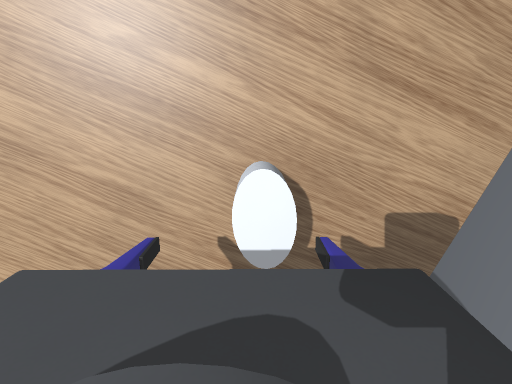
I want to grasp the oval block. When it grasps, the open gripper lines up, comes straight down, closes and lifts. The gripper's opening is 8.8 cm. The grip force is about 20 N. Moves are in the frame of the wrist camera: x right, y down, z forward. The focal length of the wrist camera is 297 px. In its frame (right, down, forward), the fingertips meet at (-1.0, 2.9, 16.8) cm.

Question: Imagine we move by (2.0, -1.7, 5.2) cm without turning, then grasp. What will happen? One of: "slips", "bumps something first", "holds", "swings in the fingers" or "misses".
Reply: holds

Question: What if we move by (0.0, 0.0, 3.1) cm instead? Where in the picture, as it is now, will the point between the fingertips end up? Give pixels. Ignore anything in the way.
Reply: (240, 235)

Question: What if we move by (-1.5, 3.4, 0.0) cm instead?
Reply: (211, 302)

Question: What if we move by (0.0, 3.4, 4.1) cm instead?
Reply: (241, 282)

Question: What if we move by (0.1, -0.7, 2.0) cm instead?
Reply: (241, 227)

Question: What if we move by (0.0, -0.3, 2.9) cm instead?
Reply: (240, 231)

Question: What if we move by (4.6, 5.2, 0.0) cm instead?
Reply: (319, 334)

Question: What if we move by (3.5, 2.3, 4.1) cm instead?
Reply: (290, 265)

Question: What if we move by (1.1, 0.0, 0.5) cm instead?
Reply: (257, 241)
